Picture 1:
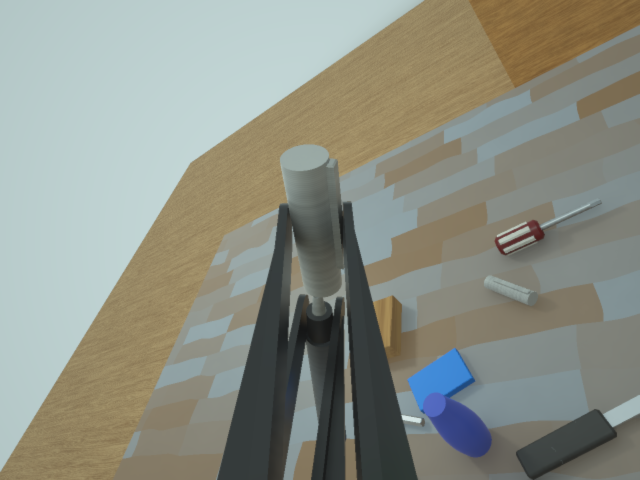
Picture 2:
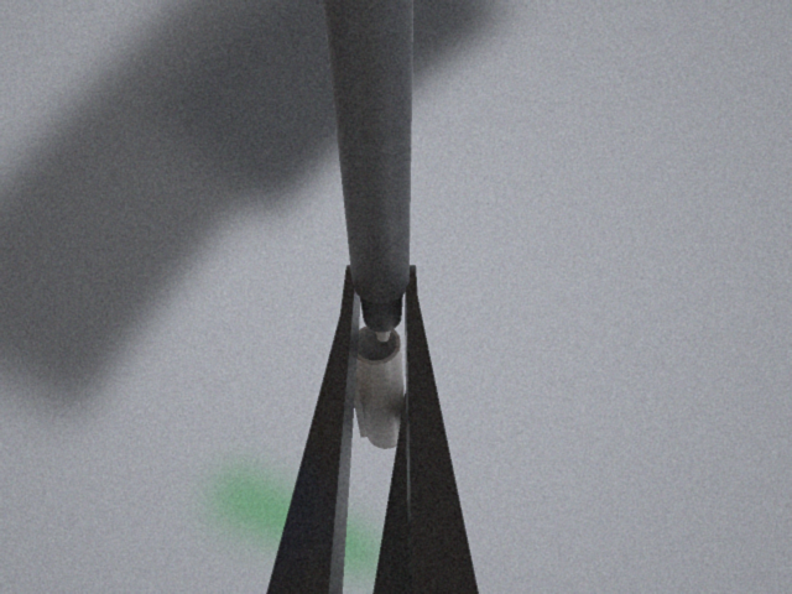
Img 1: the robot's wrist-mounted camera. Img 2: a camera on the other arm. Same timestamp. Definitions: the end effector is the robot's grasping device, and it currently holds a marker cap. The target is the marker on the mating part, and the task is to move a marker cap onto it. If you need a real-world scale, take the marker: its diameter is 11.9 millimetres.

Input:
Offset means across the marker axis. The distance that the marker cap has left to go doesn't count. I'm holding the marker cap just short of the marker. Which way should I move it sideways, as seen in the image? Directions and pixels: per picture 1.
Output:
Left.
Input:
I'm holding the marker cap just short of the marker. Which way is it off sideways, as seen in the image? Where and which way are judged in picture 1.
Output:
Right.
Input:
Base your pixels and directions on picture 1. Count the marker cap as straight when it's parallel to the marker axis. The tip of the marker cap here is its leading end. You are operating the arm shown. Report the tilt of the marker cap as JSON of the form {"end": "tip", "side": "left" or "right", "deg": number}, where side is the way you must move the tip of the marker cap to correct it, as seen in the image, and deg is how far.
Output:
{"end": "tip", "side": "left", "deg": 2}
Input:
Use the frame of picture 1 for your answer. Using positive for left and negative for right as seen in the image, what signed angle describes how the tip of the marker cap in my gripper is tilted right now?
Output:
-2°
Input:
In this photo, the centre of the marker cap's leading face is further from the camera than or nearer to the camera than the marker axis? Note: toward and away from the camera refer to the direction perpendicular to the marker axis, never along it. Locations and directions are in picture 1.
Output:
Further
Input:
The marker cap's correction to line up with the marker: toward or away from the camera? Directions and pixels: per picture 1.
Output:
Toward
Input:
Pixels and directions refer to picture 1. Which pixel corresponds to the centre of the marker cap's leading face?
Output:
[322, 283]
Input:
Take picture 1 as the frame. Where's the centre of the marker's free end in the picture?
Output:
[317, 294]
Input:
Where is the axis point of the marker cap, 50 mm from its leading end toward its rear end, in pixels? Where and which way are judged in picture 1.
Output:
[306, 174]
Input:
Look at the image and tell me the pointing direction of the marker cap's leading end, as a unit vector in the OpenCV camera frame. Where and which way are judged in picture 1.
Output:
[0.10, 0.74, 0.66]
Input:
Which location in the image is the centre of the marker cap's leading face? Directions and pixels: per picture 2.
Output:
[376, 343]
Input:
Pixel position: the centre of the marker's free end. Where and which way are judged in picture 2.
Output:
[383, 336]
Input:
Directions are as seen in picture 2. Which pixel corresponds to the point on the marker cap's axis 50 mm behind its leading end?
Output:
[385, 422]
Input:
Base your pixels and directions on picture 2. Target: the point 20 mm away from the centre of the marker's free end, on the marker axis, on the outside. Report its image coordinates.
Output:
[384, 373]
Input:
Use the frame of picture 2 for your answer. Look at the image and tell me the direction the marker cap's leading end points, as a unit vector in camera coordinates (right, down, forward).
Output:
[-0.04, -0.64, -0.77]
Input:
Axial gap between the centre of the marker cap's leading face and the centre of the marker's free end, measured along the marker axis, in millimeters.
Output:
5.3 mm
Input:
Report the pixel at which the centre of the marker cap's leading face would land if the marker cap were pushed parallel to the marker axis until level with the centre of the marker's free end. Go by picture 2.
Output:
[375, 332]
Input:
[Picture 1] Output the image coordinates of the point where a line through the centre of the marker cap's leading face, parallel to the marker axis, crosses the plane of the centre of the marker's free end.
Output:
[323, 292]
